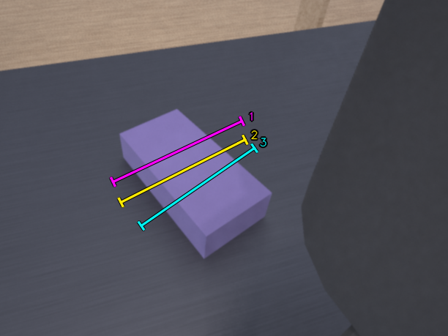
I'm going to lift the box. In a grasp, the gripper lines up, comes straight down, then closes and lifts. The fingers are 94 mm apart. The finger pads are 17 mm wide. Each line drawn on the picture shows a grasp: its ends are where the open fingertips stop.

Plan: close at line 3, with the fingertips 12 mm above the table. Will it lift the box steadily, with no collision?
Yes.
